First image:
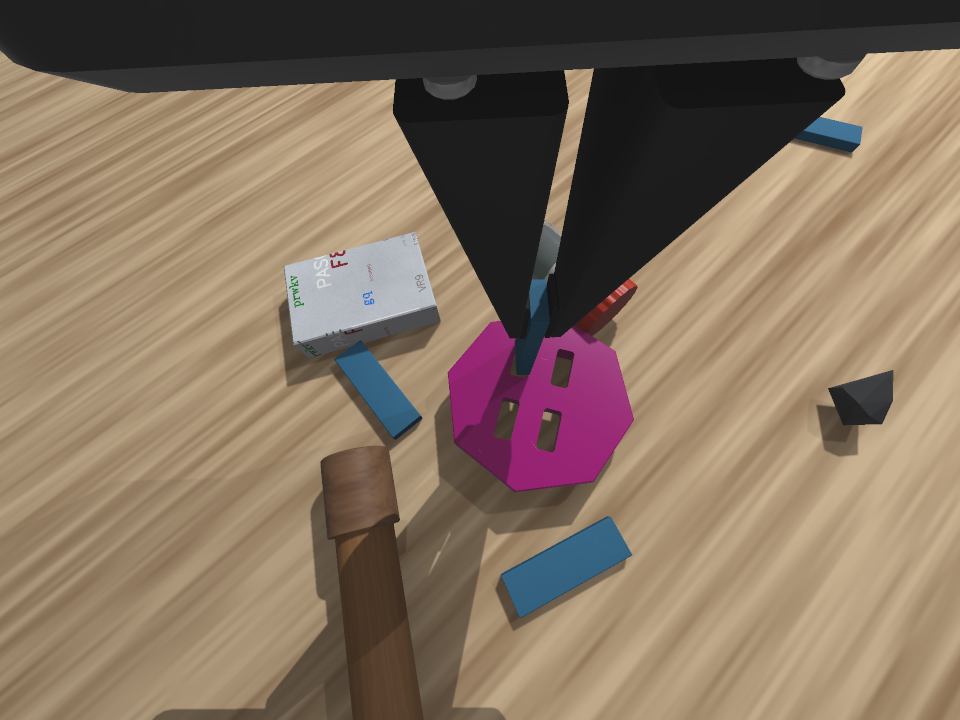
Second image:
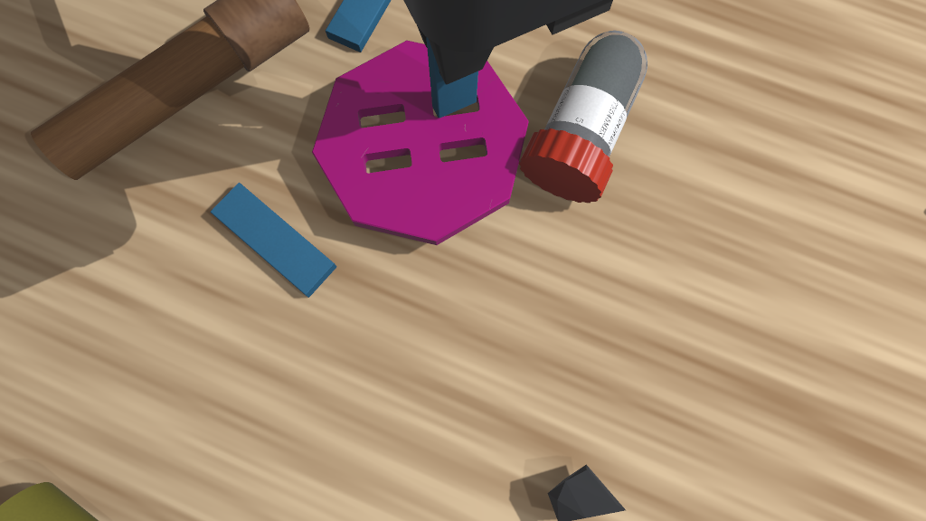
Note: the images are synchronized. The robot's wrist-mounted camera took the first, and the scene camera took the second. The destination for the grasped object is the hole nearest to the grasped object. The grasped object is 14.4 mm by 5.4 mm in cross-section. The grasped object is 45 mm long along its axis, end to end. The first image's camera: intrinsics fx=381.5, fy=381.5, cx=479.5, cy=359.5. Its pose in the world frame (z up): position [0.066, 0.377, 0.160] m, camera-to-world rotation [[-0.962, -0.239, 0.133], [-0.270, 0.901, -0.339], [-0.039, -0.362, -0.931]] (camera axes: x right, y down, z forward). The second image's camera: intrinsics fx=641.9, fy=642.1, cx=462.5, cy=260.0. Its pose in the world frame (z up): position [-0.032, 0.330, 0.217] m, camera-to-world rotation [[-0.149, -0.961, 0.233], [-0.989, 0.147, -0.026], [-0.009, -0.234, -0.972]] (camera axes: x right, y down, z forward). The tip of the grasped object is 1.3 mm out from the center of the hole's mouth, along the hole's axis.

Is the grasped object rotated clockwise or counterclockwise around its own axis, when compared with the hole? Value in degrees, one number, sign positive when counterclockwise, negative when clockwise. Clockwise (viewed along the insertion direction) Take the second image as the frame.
16.8

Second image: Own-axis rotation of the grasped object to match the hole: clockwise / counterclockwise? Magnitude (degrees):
clockwise, 16.8°

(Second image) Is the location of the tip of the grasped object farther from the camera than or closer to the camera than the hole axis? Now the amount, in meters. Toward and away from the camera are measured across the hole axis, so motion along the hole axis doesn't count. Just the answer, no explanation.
0.0000 m
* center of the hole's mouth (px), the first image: (522, 358)
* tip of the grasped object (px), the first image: (522, 358)
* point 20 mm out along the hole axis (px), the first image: (525, 337)
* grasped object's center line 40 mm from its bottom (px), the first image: (536, 309)
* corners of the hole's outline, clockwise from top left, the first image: (518, 338), (535, 342), (526, 378), (509, 374)
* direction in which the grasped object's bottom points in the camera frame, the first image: [0.00, 0.36, 0.93]
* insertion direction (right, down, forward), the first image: [0.04, 0.36, 0.93]
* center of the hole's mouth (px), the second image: (455, 105)
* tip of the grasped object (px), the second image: (454, 103)
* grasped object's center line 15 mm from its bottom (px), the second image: (454, 82)
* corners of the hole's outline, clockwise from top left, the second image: (431, 99), (477, 92), (480, 111), (434, 117)
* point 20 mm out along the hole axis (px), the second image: (454, 75)
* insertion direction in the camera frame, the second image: [0.01, 0.23, 0.97]
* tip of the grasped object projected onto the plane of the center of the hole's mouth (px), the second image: (454, 105)
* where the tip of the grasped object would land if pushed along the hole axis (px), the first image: (521, 359)

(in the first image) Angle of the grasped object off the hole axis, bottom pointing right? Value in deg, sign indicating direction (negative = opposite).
-2.3

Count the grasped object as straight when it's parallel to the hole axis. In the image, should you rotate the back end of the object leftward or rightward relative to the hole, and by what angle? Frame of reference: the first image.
Leftward, 2.3°
